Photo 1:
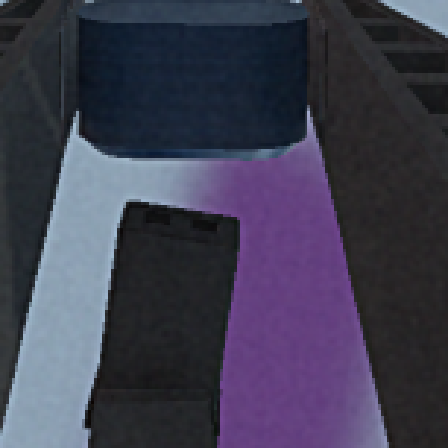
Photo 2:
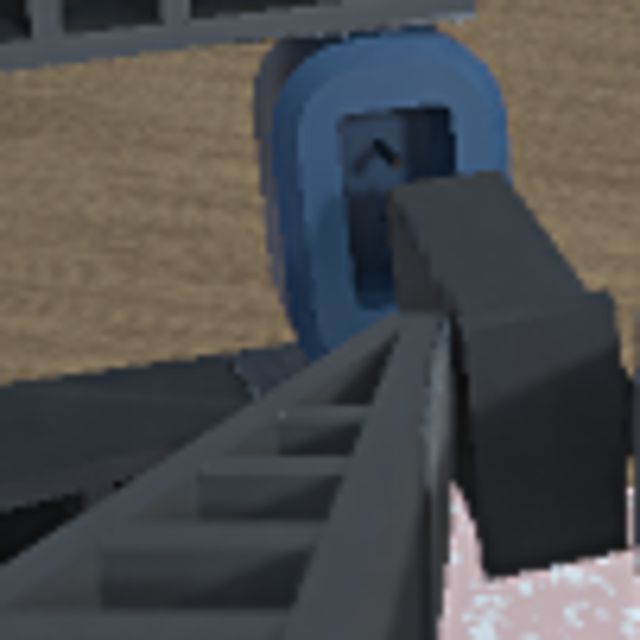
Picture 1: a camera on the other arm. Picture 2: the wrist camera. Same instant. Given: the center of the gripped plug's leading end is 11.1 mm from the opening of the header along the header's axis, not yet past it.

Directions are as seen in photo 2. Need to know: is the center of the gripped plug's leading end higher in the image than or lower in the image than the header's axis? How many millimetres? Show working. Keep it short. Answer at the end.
Tip at [454, 275], header at [403, 208]
Gap along the axis ≈ 11.1 mm
Pushed straight in, it lands at [424, 237]
Its miss has a component of 30.2 px toward the bottom of the picture
Scale that way ≈ 12.88 px/mm
Offset = 30.2 / 12.88 = 2.3 mm
Final answer: Lower, 2.3 mm
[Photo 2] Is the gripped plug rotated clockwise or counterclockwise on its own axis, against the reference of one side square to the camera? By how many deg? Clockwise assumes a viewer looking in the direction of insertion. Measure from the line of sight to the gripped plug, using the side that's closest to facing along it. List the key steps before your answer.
Across its tip, its midline runs from [394, 285] to [513, 264]
Square to the camera, that would run from [401, 305] to [507, 245]
So it's rolled about 22° clockwise
Final answer: Clockwise, 22°
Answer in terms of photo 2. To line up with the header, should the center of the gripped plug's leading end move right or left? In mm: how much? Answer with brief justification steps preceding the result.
Tip at [454, 275], header at [403, 208]
Gap along the axis ≈ 11.1 mm
Pushed straight in, it lands at [424, 237]
Its miss has a component of 20.9 px right
Scale that way ≈ 13.11 px/mm
Offset = 20.9 / 13.11 = 1.6 mm
Final answer: Left, 1.6 mm
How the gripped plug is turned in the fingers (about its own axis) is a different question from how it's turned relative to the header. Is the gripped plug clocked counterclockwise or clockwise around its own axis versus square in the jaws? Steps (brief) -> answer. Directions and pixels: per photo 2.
Across its tip, its midline runs from [394, 285] to [513, 264]
Square in the fingers, that would run from [394, 281] to [513, 268]
So it's rolled about 4° counterclockwise
Final answer: Counterclockwise
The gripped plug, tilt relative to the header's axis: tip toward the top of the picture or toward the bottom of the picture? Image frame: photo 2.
Up
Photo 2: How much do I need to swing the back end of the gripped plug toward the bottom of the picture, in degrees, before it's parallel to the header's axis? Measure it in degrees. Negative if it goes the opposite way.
-8
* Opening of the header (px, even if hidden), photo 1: [200, 138]
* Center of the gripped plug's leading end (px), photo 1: [181, 221]
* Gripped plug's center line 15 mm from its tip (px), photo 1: [164, 336]
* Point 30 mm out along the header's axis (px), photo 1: [200, 376]
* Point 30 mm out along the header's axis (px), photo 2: [491, 321]
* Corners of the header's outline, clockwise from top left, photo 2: [335, 115], [451, 102], [468, 296], [355, 313]
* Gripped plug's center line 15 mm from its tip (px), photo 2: [506, 367]
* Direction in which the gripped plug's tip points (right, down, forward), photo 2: [-0.27, -0.34, 0.90]
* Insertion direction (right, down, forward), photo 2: [-0.26, -0.21, 0.94]
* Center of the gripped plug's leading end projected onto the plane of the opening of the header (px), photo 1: [181, 134]
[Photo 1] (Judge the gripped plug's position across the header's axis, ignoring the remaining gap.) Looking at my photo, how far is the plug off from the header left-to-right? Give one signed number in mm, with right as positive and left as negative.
-2.4 mm
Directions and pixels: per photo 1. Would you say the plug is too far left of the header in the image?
Yes
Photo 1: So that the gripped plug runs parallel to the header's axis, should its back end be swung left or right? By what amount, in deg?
Right, 8°
